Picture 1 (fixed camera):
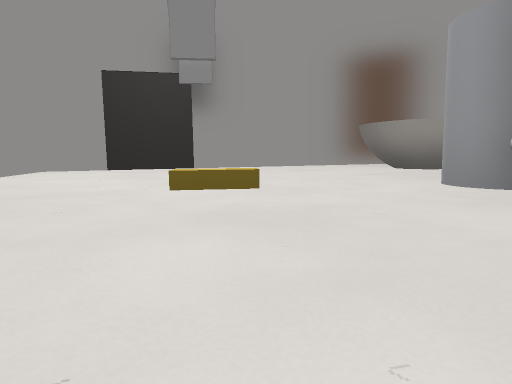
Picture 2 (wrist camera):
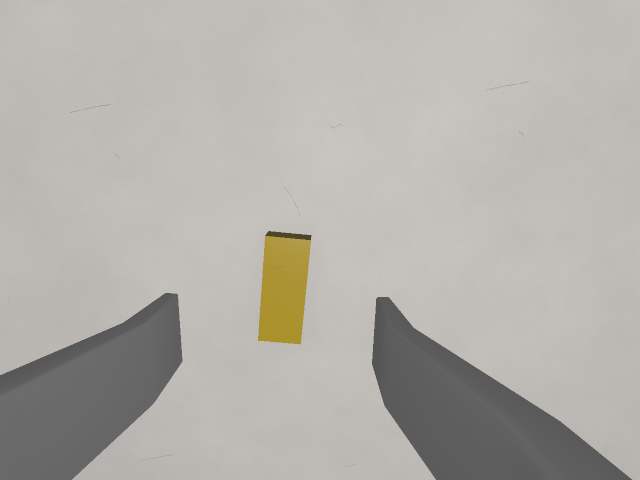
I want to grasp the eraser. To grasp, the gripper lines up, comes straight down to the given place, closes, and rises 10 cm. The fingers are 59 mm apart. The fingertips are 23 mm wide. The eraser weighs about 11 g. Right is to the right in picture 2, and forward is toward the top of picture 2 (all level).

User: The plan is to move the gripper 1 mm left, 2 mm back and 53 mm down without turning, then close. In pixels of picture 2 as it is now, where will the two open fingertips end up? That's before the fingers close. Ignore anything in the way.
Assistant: [222, 276] and [351, 279]

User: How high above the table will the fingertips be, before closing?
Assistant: 17 mm

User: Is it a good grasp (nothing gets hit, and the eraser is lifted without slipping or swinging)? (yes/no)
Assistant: no

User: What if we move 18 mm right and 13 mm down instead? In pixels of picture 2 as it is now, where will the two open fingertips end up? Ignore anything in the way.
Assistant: [246, 310] and [418, 313]

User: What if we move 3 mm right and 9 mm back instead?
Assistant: [193, 355] and [383, 357]
